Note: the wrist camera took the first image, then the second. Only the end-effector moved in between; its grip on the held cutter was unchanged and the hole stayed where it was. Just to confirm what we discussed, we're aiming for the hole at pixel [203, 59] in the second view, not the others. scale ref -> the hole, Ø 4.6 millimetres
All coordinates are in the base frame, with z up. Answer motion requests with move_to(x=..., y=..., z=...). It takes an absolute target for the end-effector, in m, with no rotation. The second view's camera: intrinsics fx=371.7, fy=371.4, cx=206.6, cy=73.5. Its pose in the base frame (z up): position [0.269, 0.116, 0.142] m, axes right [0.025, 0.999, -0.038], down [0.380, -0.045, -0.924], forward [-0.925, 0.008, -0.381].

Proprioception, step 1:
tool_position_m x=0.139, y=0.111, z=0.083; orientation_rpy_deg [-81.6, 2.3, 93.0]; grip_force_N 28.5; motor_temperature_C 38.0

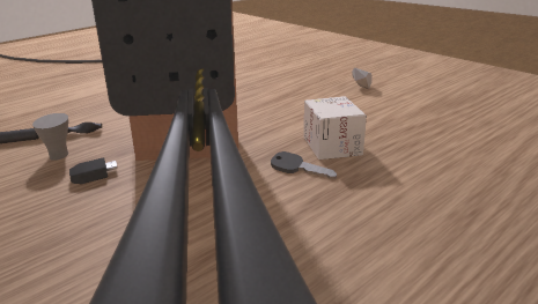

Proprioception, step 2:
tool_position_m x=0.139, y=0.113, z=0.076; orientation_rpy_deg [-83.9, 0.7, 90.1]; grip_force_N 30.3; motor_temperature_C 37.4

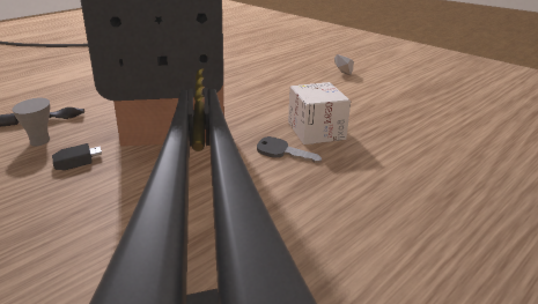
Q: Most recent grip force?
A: 30.3 N
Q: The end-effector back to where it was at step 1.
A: move_to(x=0.139, y=0.111, z=0.083)
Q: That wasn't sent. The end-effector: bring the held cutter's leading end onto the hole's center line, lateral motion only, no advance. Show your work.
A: Now at x=0.139, y=0.113, z=0.076
Move by x=0.000, y=0.002, z=0.001
x: 0.139 + 0.000 = 0.139
y: 0.113 + 0.002 = 0.115
z: 0.076 + 0.001 = 0.077
Answer: move_to(x=0.139, y=0.115, z=0.077)
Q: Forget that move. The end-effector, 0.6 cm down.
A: move_to(x=0.139, y=0.113, z=0.070)
